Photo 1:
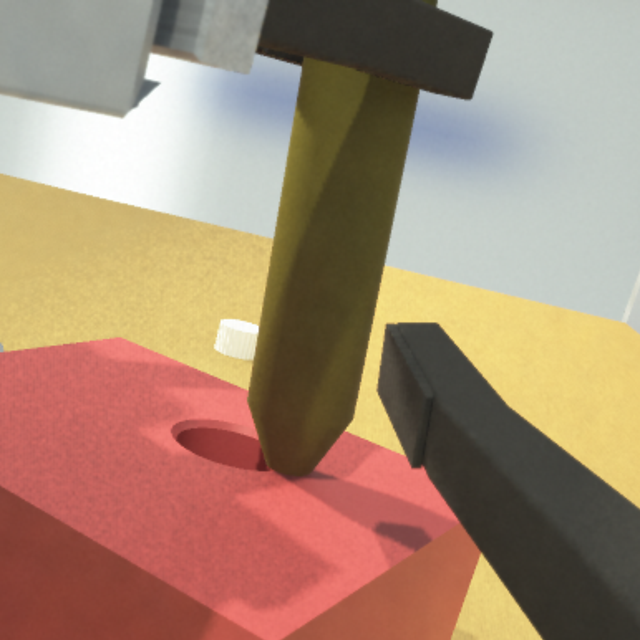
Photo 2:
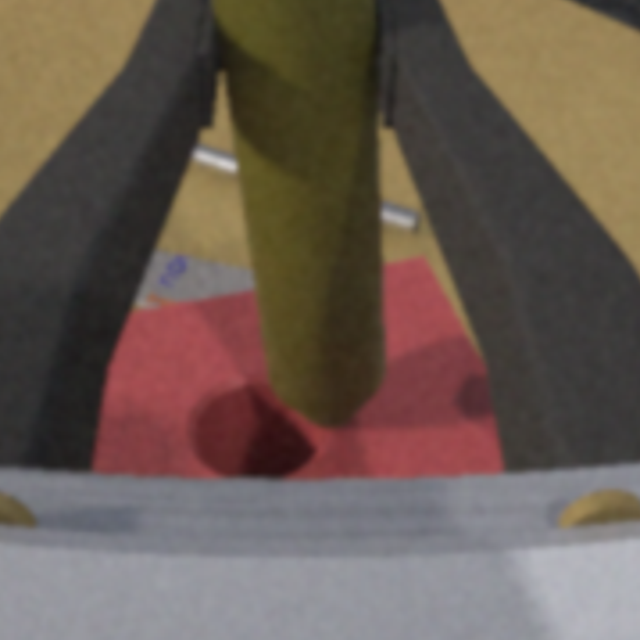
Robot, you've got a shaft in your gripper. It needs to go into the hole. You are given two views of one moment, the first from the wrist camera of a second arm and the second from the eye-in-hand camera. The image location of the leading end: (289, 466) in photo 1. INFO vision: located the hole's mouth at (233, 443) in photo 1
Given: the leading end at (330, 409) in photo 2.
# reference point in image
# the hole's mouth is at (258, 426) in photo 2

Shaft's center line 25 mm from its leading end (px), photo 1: (312, 338)
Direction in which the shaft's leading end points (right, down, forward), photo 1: [-0.12, 0.95, 0.29]
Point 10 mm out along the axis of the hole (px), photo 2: (255, 388)
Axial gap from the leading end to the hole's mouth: 0.5 mm
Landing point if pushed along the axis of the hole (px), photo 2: (330, 411)
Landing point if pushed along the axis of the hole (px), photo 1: (288, 469)
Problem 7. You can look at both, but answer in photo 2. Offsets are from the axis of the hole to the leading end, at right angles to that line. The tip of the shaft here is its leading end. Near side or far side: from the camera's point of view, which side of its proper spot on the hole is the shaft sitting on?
Far side
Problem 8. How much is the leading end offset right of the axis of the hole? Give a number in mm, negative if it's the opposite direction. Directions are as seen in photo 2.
12.4
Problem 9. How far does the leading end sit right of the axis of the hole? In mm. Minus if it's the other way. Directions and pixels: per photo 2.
12.4
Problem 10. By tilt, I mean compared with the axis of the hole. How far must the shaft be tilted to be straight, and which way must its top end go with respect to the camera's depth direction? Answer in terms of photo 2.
3 degrees, top end away from the camera
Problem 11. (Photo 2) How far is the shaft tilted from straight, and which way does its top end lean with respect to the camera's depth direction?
3 degrees, top end toward the camera
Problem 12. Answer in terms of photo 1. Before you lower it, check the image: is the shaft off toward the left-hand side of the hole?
No
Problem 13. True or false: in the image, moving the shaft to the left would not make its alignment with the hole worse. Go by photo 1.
True
